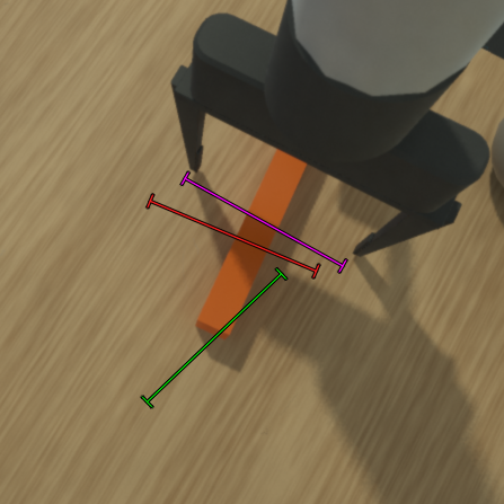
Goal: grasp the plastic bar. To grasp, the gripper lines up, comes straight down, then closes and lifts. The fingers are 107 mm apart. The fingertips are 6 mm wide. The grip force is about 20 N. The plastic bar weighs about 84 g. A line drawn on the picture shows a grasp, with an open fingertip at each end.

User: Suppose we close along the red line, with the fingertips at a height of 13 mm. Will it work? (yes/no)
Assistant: yes
